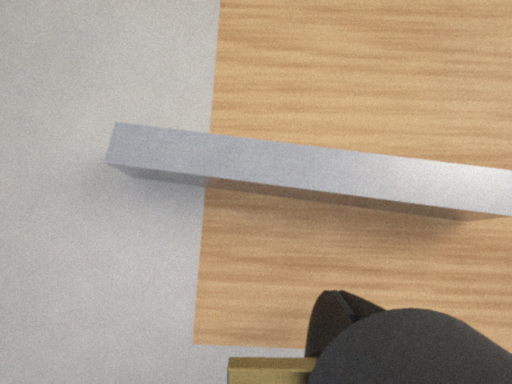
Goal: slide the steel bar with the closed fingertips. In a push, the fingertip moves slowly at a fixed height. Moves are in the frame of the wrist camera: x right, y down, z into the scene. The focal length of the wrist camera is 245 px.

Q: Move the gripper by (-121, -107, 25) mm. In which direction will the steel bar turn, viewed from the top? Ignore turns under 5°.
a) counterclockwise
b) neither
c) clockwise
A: c
